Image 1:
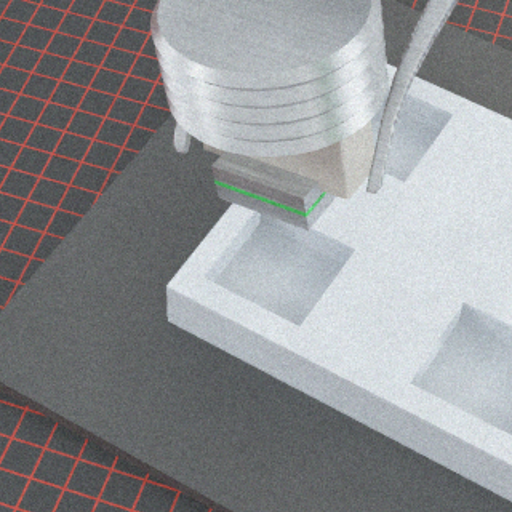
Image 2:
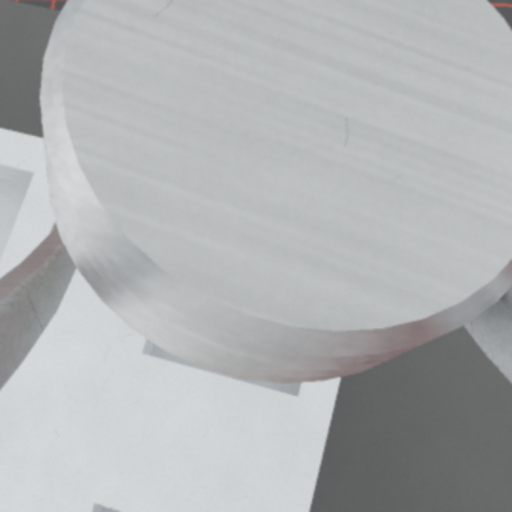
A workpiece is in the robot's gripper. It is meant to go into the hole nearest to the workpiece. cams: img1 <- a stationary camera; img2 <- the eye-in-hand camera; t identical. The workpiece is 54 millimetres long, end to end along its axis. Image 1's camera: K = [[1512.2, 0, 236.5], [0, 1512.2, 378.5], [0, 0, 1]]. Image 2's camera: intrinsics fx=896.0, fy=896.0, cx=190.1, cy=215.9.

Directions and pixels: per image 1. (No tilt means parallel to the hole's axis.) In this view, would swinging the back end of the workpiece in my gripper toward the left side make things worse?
Yes

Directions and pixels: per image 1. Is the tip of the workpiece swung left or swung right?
It's swung right.

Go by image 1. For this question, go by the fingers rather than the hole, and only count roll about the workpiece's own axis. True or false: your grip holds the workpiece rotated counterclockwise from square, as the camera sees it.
False

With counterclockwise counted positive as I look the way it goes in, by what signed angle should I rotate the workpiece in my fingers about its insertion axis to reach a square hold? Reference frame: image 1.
19°

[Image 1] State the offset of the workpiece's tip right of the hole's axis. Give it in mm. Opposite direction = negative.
1.9

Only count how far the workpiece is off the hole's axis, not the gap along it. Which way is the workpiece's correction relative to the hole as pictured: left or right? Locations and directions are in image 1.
Left

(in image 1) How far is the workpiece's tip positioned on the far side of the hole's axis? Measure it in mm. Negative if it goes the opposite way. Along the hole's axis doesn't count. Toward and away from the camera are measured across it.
1.1

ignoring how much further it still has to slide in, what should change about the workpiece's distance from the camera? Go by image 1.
make it closer

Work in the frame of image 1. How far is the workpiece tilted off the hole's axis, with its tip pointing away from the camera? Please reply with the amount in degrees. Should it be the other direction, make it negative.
-6

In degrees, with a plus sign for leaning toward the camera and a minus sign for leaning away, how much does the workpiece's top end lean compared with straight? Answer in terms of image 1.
-6°

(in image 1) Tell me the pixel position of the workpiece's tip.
(292, 182)

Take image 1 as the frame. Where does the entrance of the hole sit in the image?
(279, 263)

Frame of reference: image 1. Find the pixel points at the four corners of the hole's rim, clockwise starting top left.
(261, 202), (355, 249), (299, 326), (202, 276)

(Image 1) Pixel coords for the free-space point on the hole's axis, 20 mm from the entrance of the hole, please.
(283, 216)

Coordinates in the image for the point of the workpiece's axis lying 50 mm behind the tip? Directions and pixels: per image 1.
(265, 22)

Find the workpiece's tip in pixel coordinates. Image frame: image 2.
(225, 248)

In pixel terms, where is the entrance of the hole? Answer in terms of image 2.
(240, 299)

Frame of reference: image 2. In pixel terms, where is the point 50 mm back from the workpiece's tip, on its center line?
(301, 119)

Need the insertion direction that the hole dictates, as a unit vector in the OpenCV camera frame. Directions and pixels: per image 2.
[0.07, 0.37, 0.93]

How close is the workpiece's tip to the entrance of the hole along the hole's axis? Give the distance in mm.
32.6 mm

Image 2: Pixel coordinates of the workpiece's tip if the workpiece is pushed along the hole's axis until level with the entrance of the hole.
(231, 306)

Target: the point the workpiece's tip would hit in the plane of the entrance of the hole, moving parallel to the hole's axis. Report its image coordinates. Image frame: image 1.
(286, 260)

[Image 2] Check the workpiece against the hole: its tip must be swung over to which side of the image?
Right

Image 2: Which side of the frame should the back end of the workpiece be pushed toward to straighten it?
Left

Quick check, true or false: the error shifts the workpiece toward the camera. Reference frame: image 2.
True

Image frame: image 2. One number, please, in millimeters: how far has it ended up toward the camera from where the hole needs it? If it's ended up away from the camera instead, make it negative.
+1.3 mm
